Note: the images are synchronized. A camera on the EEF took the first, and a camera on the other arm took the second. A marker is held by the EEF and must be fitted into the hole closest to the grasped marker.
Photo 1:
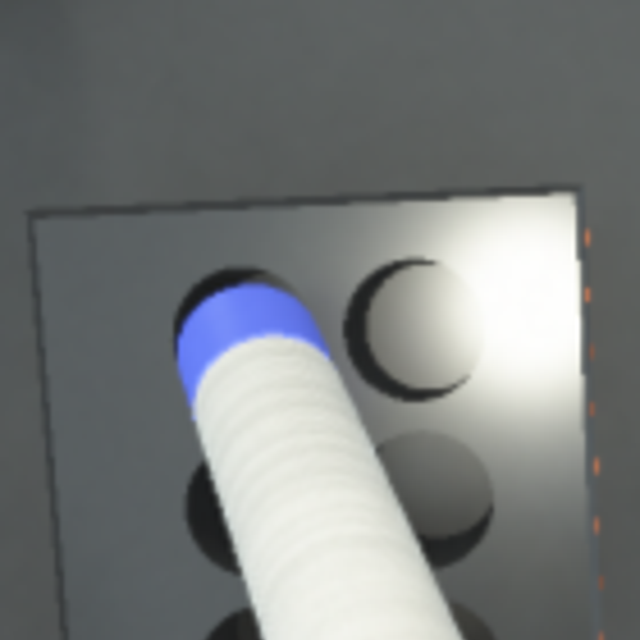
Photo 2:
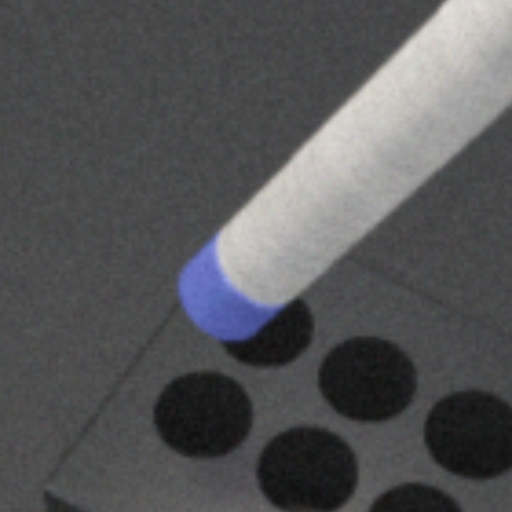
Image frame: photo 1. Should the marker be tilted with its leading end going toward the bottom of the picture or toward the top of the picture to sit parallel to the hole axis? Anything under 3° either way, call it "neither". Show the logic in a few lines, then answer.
Leading end at (247, 347)
30 mm back along its center line: (309, 506)
If it were straight, that would be at (190, 356)
The difference has a component of 153.1 px toward the bottom of the picture
At about 12.42 px/mm, that's 153.1 / 12.42 = 12.3 mm
Its back end leans asin(12.3 / 30) = 24° that way, so its leading end points toward the top of the picture
Answer: down

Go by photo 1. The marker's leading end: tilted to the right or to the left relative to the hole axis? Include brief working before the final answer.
Leading end at (247, 347)
30 mm back along its center line: (309, 506)
If it were straight, that would be at (190, 356)
The difference has a component of 107.8 px to the right
At about 12.42 px/mm, that's 107.8 / 12.42 = 8.7 mm
Its back end leans asin(8.7 / 30) = 17° that way, so its leading end points to the left
Answer: left

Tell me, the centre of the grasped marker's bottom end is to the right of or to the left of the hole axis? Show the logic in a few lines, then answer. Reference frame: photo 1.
Leading end at (247, 347), hole at (243, 338)
Gap along the axis ≈ 27.7 mm
Pushed straight in, it lands at (285, 341)
Its miss has a component of 41.9 px to the right
Scale that way ≈ 9.13 px/mm
Offset = 41.9 / 9.13 = 4.6 mm
Answer: right
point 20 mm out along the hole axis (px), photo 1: (212, 342)
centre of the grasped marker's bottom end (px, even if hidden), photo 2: (218, 301)
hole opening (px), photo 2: (203, 414)
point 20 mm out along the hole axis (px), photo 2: (199, 350)
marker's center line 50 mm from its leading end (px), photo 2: (419, 109)
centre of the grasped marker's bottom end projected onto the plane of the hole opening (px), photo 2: (221, 393)
